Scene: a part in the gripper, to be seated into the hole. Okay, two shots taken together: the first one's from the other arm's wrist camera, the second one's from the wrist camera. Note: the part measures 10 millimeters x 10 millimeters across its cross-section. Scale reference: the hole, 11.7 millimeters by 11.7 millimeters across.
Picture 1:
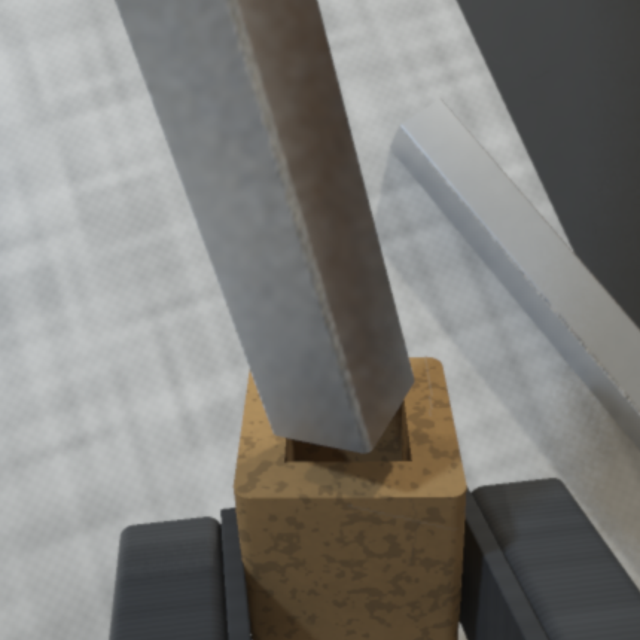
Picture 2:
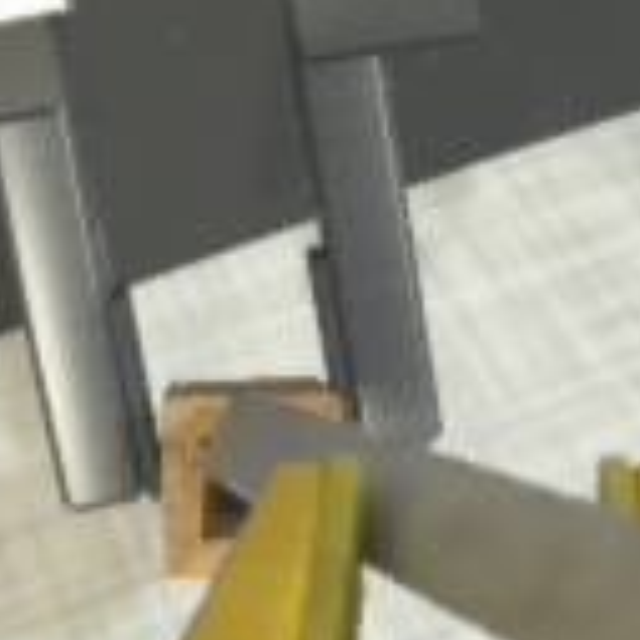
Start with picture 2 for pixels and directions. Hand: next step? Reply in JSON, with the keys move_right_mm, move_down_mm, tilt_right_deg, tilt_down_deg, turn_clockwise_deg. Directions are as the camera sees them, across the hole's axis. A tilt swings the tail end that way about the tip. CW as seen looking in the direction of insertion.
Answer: {"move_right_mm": -0.2, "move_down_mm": 5.3, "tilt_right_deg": -12, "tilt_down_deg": 0, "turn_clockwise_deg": -28}
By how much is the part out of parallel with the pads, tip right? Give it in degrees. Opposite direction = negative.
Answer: -21
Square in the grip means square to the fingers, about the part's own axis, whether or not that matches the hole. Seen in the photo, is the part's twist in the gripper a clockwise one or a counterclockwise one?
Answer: It's a clockwise twist.
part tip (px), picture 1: (344, 405)
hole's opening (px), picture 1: (346, 420)
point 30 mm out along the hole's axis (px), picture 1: (336, 129)
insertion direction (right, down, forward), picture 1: [0.07, 0.88, 0.47]
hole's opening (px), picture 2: (252, 487)
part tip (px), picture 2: (255, 447)
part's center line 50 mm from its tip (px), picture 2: (403, 513)
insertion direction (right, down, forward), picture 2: [-0.16, -0.17, 0.97]
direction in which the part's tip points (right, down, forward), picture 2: [-0.37, -0.16, 0.92]
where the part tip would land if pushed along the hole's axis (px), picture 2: (253, 440)
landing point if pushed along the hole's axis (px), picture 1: (345, 457)
